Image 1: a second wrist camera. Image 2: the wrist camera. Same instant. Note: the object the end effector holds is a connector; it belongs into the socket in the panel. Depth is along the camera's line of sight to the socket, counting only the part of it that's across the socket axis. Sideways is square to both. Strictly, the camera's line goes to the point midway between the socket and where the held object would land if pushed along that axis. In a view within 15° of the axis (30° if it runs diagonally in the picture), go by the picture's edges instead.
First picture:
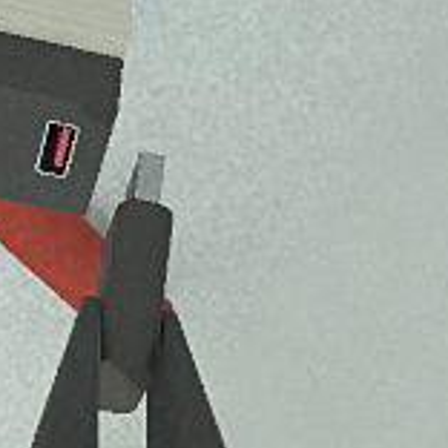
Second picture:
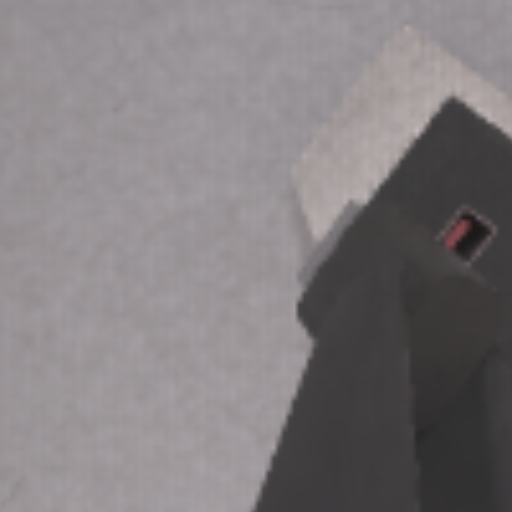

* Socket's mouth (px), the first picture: [57, 149]
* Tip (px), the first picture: [145, 172]
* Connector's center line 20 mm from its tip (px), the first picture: [132, 268]
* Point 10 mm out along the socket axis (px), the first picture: [51, 189]
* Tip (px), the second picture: [336, 247]
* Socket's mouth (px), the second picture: [449, 257]
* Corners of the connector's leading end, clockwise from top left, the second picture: [349, 198], [378, 217], [323, 296], [294, 278]
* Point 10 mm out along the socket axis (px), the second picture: [465, 286]
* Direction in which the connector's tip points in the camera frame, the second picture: [-0.28, -0.26, 0.93]
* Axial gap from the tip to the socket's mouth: 6.8 mm
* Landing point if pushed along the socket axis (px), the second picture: [328, 228]
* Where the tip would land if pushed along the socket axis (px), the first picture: [147, 145]

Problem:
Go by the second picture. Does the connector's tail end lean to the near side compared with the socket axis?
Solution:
Yes

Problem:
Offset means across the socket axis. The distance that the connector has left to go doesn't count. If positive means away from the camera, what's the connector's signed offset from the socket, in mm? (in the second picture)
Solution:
-10.7 mm

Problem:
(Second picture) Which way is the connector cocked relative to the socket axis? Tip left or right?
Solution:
Left

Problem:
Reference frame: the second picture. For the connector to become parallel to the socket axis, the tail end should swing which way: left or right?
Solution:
Left
